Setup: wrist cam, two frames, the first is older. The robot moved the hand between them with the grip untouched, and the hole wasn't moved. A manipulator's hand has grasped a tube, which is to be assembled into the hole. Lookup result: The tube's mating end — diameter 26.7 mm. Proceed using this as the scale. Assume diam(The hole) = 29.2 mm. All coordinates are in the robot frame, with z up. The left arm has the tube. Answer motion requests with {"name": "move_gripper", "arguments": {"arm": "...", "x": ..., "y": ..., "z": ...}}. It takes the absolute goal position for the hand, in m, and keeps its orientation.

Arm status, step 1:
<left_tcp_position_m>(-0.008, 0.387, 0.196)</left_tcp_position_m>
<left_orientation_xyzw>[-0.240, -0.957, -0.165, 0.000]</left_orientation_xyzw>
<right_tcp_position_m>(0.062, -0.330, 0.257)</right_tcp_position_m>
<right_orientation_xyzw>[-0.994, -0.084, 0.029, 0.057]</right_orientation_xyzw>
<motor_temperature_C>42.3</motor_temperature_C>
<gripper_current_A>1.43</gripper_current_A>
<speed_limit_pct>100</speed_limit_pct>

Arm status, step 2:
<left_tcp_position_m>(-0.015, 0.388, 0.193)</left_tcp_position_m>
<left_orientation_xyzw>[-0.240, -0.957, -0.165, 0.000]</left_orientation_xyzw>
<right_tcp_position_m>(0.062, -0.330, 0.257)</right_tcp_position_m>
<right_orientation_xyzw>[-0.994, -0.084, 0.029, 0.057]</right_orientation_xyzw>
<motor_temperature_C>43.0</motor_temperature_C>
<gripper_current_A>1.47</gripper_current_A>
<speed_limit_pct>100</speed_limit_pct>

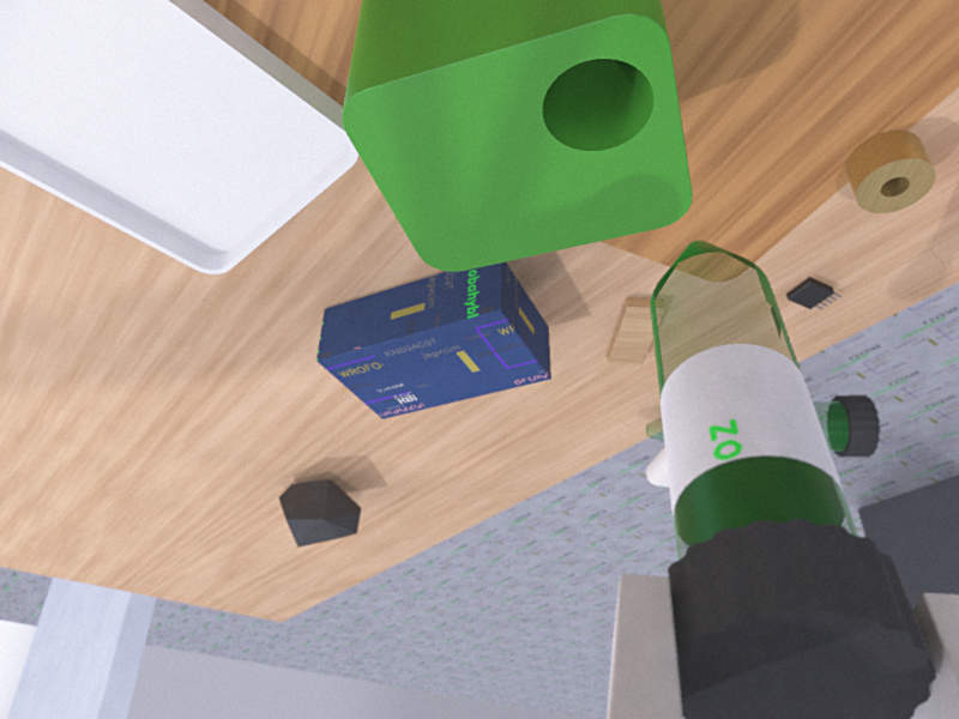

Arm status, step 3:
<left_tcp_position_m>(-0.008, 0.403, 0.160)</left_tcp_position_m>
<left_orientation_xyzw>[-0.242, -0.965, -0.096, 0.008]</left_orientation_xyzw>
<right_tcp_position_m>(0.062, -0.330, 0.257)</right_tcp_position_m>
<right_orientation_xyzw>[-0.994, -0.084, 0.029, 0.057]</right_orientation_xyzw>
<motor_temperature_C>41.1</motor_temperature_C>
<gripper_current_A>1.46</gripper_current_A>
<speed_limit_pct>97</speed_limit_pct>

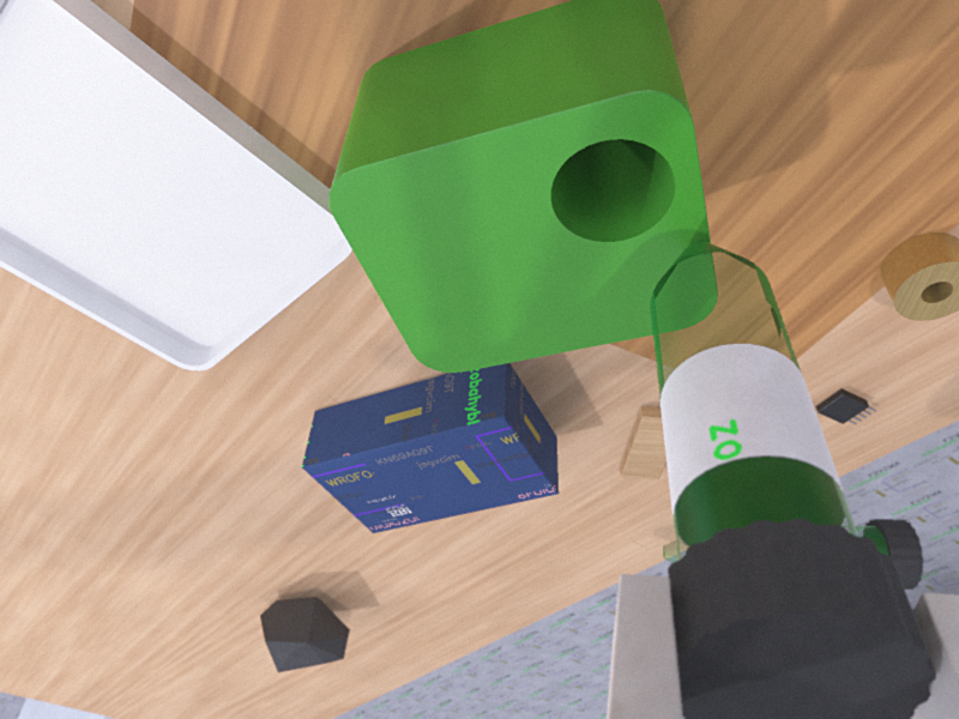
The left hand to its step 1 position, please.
{"name": "move_gripper", "arguments": {"arm": "left", "x": -0.008, "y": 0.387, "z": 0.196}}

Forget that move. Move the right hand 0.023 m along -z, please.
{"name": "move_gripper", "arguments": {"arm": "right", "x": 0.062, "y": -0.330, "z": 0.234}}
